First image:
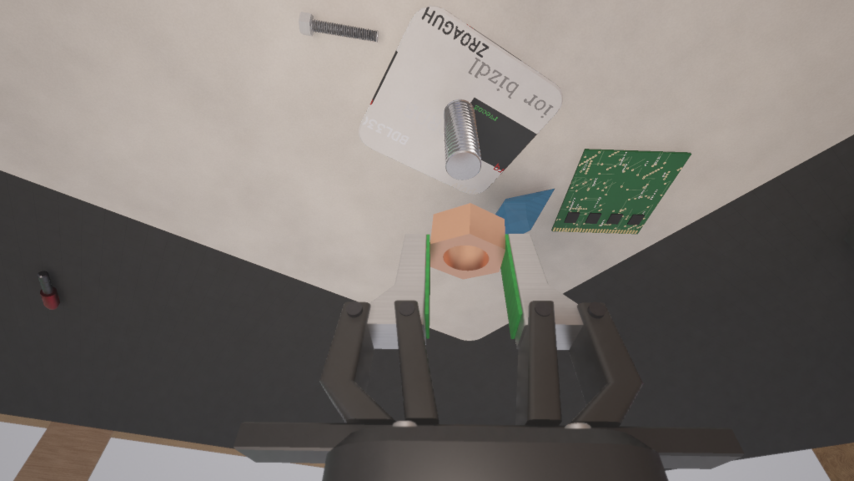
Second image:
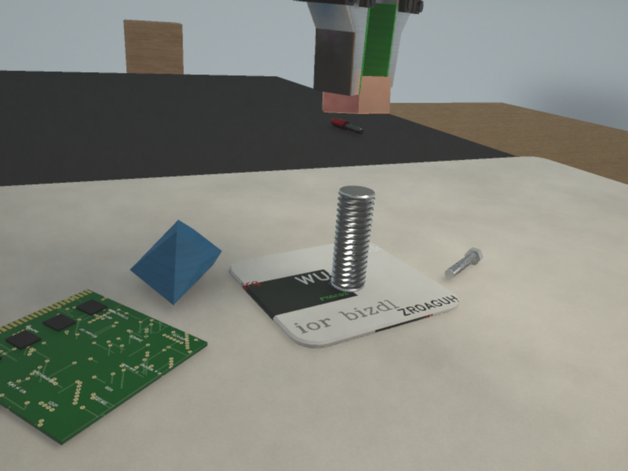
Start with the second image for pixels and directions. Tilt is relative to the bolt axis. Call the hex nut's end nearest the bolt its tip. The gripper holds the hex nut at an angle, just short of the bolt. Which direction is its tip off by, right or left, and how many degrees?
Right, 3 degrees
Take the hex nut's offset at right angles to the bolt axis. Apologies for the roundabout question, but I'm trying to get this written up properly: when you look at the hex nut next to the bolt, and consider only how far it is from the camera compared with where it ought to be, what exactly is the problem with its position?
It's too far from the camera
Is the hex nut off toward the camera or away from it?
away
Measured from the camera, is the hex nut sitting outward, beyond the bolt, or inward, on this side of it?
Outward
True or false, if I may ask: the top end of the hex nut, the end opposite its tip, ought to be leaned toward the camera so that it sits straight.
True
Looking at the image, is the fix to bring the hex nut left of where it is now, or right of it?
The fix is to bring it right.
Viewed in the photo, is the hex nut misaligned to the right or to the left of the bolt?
Left
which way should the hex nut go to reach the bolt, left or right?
right
